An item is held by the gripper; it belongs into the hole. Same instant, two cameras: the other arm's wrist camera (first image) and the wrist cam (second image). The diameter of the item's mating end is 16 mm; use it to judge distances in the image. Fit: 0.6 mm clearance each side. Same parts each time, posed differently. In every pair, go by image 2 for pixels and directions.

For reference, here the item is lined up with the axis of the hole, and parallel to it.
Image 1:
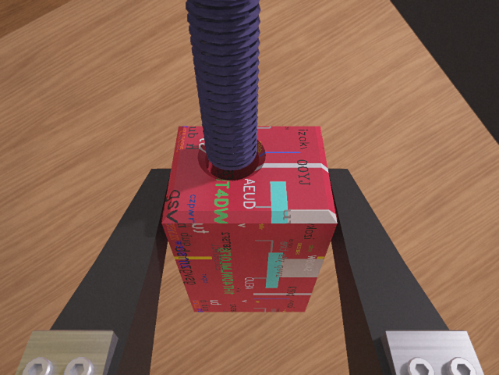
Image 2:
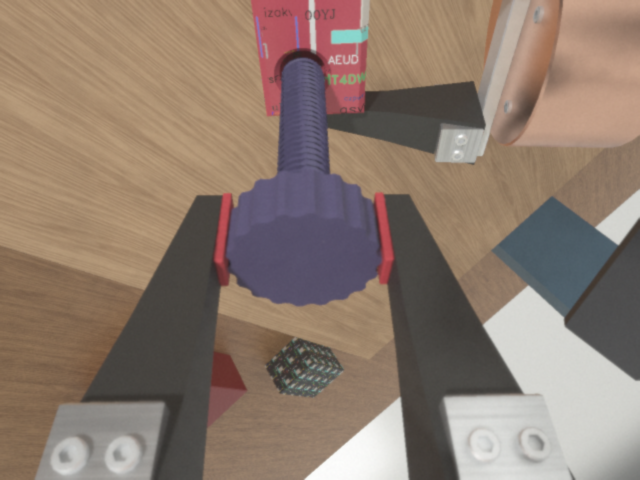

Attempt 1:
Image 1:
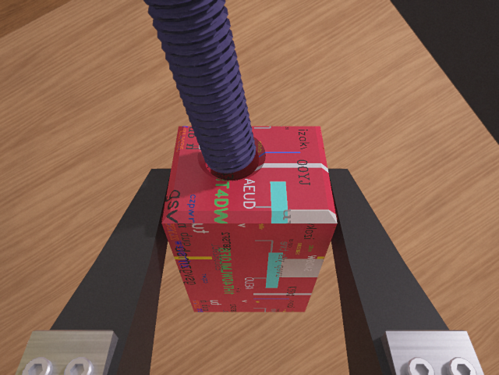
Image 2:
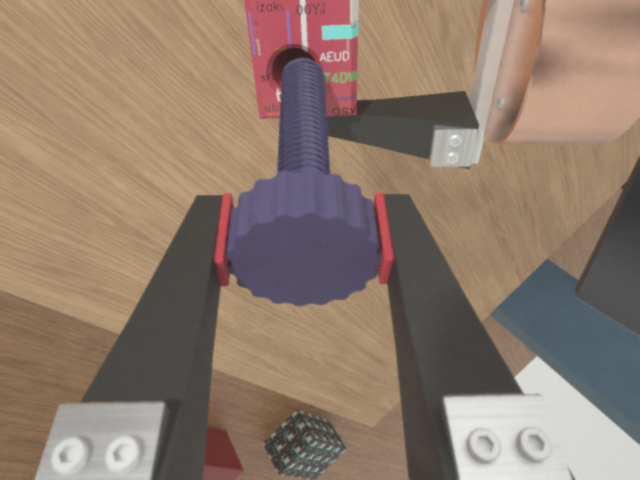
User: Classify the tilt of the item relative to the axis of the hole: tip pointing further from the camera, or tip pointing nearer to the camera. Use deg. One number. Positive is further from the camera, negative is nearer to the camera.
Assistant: -9
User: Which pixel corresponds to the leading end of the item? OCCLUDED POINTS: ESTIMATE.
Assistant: (302, 77)
